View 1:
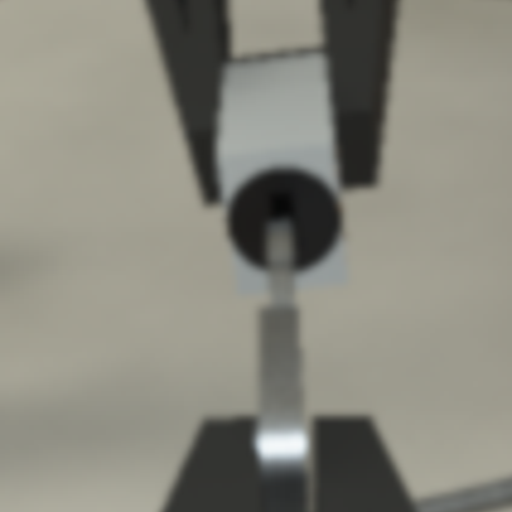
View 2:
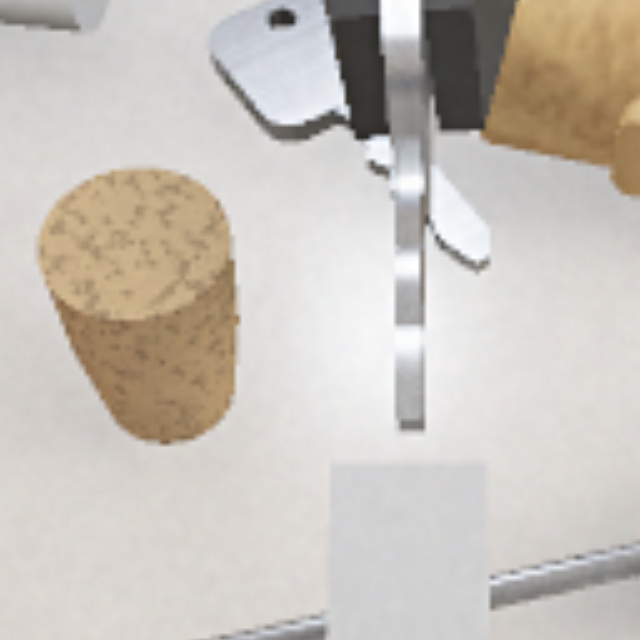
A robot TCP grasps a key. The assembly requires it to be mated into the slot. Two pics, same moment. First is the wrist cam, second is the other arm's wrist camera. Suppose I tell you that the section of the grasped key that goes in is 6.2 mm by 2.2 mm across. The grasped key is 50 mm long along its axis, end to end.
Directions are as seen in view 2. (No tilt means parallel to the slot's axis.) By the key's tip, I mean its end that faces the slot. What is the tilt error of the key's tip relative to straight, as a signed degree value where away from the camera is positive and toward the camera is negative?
-4°

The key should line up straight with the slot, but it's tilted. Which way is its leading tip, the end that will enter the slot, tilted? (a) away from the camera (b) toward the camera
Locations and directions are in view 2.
b

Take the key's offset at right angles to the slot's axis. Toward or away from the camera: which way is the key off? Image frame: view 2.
Toward the camera

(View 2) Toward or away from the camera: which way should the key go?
Away from the camera
